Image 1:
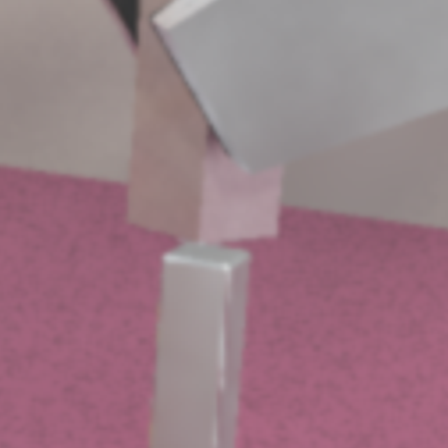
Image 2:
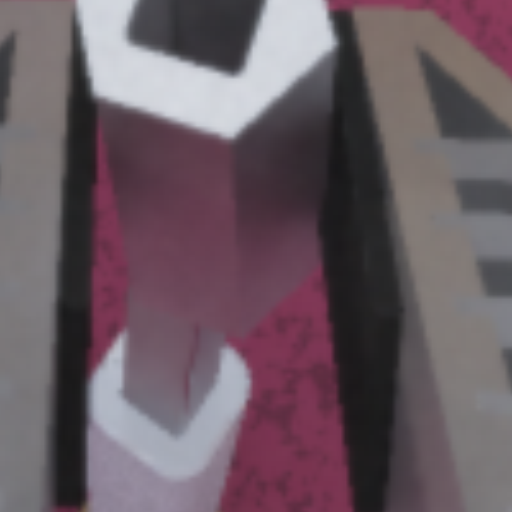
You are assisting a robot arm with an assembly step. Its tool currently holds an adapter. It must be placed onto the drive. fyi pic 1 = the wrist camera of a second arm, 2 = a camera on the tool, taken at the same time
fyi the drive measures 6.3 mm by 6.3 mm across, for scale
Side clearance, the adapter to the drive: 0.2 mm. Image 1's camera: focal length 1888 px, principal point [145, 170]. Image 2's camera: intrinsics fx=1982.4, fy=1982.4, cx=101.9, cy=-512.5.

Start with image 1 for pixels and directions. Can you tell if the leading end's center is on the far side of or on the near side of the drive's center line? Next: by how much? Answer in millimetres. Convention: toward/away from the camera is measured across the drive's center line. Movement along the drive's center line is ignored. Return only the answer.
far side, 1.7 mm

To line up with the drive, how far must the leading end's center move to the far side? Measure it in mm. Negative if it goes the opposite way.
-1.7

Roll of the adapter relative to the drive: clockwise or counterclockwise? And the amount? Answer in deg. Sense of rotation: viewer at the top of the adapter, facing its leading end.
counterclockwise, 16 degrees

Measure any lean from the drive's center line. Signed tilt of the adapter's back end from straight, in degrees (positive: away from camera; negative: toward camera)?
-4°

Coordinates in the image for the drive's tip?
[206, 252]

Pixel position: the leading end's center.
[203, 219]

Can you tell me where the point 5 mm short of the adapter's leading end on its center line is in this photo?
[207, 165]

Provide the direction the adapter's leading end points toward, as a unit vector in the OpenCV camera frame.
[-0.06, 0.96, 0.28]

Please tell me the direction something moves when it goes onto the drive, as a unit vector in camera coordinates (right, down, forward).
[-0.07, 0.98, 0.21]

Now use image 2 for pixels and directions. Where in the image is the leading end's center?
[217, 228]

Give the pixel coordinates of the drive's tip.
[189, 239]

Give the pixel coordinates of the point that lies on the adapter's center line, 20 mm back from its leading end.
[209, 123]

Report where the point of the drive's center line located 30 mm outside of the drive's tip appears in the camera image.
[209, 86]

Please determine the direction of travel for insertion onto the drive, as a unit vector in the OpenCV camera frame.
[0.00, 0.60, 0.80]

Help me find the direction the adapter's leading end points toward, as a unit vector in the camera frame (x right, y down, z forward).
[0.07, 0.61, 0.79]

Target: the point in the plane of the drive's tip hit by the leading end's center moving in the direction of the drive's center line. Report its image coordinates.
[215, 239]

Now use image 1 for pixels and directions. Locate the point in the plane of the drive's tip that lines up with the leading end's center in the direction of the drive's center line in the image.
[201, 247]
